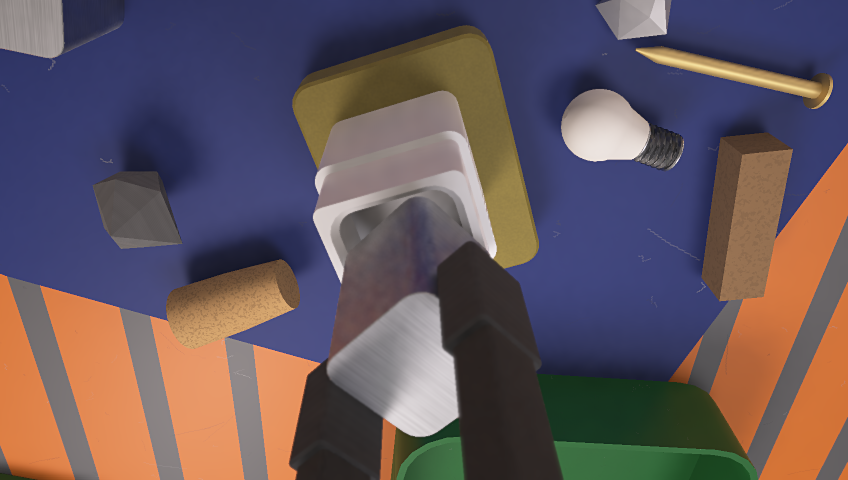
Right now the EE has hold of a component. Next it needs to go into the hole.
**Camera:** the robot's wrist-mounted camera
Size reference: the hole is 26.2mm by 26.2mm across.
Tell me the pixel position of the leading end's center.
[418, 261]
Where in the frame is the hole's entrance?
[408, 255]
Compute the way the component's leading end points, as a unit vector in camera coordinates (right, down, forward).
[-0.02, -0.50, 0.87]
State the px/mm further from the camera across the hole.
3.9
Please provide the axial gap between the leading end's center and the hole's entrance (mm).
2
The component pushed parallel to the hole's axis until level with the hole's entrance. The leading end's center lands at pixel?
[418, 256]
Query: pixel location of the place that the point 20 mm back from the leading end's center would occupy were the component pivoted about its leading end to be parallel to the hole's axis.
[420, 316]
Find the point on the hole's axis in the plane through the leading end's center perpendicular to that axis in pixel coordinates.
[408, 260]
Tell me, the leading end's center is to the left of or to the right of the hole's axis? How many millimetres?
2 mm right
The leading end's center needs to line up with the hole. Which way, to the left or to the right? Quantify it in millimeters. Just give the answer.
2 mm left
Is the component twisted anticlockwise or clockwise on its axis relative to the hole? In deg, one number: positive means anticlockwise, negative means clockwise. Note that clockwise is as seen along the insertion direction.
28
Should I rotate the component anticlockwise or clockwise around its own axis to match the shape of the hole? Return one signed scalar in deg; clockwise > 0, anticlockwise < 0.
28
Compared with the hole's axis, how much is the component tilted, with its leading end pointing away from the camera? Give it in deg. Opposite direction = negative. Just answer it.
-1
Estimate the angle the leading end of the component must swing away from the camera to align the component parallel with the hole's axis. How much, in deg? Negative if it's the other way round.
1
